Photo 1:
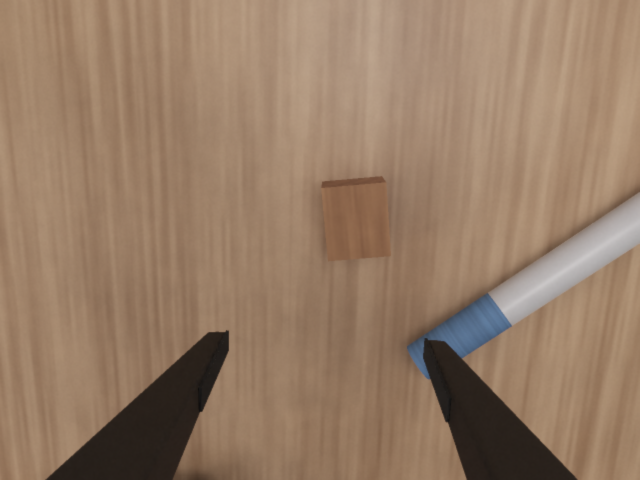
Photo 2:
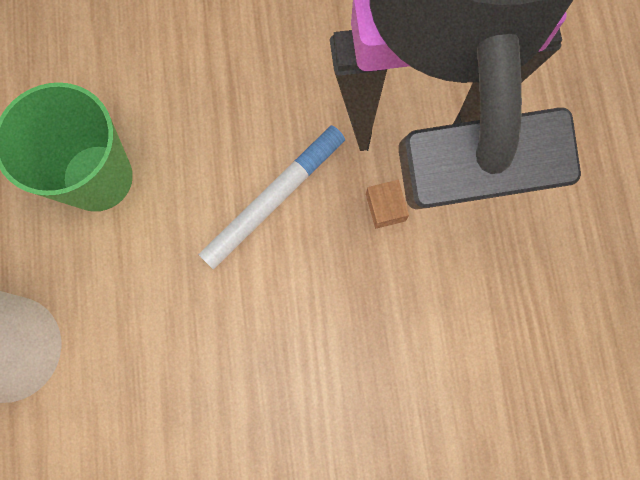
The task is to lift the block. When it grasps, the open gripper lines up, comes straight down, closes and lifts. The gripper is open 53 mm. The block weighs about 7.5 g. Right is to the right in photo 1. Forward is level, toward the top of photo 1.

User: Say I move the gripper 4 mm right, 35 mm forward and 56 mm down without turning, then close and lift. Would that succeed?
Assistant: No.
